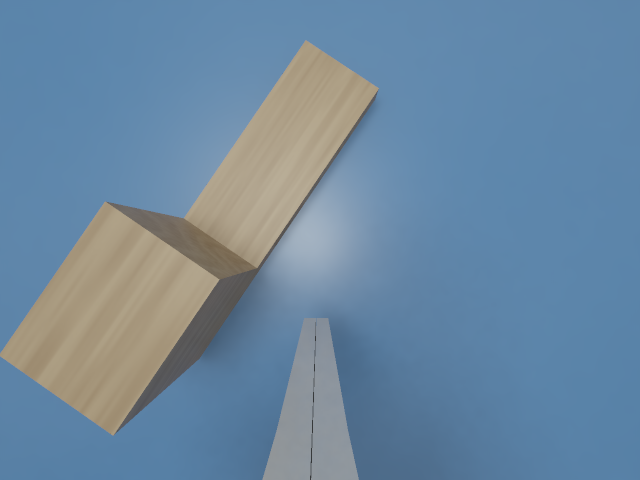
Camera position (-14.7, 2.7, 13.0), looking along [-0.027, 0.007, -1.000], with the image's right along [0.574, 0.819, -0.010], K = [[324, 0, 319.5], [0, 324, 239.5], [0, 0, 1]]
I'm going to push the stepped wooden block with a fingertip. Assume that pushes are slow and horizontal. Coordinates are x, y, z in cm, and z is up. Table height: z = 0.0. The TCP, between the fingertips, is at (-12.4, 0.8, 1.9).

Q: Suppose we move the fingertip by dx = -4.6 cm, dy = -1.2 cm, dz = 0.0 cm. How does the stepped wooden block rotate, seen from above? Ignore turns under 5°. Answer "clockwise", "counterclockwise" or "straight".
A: counterclockwise
